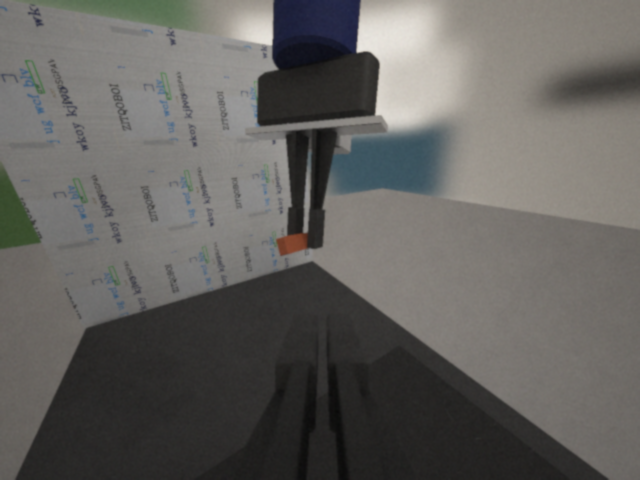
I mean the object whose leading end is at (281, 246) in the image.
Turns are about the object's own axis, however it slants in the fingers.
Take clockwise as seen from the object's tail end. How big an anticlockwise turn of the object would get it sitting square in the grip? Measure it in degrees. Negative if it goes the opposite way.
+20
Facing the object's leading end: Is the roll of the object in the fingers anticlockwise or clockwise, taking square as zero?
anticlockwise
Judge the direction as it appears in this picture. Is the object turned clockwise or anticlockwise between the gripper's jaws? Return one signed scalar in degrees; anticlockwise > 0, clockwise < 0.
+20
